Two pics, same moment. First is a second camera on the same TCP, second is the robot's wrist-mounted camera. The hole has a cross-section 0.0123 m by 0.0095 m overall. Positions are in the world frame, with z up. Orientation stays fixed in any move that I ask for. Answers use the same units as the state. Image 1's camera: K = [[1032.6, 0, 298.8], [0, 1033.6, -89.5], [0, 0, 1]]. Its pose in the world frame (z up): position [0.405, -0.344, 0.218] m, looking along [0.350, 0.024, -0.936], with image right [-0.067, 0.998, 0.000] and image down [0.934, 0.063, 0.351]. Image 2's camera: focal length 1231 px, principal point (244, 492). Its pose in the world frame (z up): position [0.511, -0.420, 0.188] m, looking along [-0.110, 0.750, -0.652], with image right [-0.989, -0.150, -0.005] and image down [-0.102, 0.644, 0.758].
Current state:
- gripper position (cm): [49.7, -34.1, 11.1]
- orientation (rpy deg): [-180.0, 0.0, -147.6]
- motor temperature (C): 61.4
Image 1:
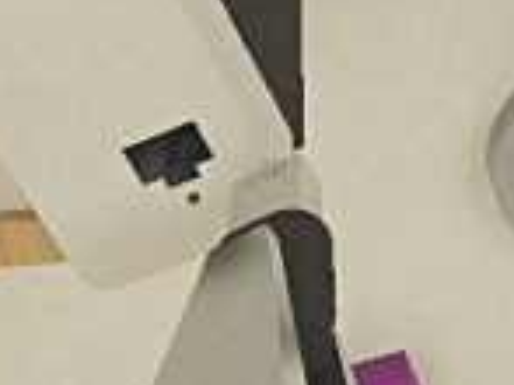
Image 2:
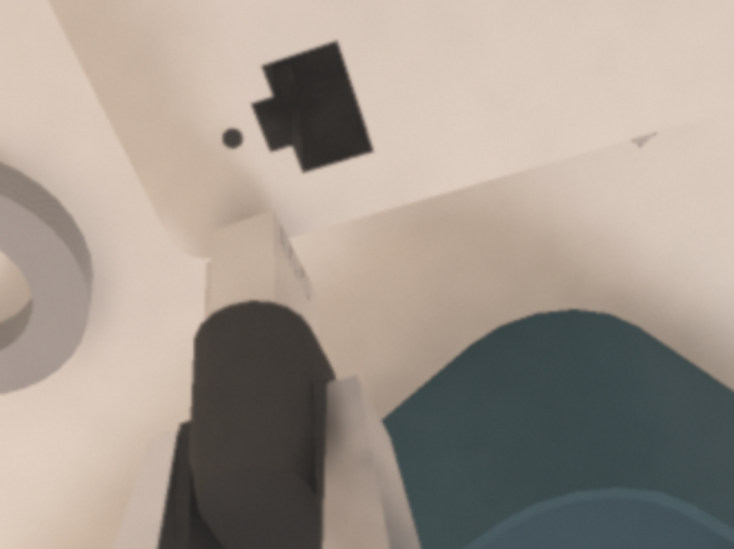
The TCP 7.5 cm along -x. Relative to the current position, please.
[-7.5, 0.0, 0.0]
